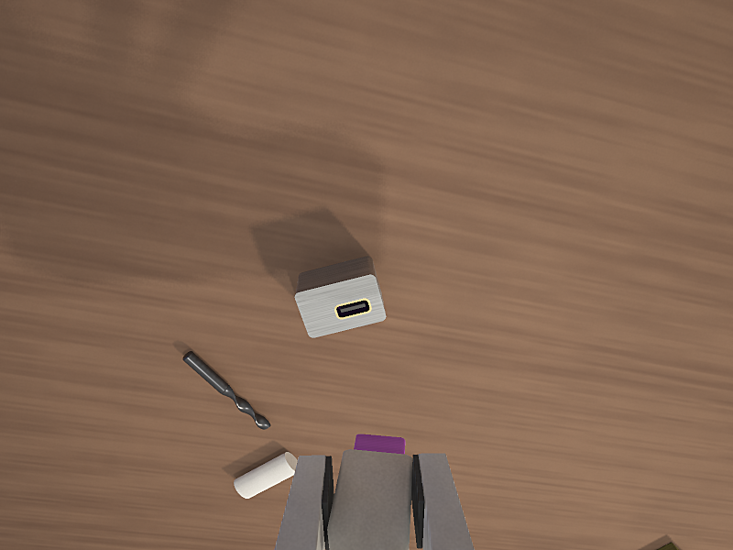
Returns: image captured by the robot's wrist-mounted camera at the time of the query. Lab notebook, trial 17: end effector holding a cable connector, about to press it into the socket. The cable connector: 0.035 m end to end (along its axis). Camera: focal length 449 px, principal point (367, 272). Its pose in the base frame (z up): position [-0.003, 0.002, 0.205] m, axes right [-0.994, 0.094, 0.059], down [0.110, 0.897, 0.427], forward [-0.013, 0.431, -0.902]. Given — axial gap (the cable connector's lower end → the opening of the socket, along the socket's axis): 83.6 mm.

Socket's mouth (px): (353, 308)
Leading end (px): (380, 441)
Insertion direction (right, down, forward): [-0.06, -0.43, 0.90]
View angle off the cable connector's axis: 52 degrees
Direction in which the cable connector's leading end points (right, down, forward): [0.13, -0.51, 0.85]
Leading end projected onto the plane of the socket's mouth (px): (365, 304)
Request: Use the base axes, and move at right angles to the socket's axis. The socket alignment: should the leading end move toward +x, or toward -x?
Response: +x
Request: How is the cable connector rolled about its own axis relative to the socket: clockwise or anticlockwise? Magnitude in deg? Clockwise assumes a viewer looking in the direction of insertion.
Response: Clockwise, 13 degrees
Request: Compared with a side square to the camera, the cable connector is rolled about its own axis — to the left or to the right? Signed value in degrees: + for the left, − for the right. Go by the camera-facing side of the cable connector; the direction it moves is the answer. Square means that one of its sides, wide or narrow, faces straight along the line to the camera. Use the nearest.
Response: 5
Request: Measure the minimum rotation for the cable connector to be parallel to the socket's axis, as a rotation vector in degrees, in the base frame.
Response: [5, -11, 0]
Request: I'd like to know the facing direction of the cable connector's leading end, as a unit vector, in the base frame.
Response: [-0.19, -0.08, -0.98]
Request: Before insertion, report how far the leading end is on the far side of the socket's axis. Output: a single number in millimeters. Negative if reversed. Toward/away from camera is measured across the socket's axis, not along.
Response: -1.9
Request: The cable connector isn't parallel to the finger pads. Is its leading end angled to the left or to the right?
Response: Right
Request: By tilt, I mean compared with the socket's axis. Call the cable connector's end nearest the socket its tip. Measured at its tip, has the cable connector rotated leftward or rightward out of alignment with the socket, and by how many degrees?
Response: Rightward, 11°
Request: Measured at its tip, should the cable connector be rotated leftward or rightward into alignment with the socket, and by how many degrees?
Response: Leftward, 11°
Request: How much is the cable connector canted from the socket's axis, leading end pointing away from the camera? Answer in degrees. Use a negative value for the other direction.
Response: -5
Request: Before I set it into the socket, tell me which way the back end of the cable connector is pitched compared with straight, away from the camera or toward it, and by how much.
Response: Away from the camera by 5°
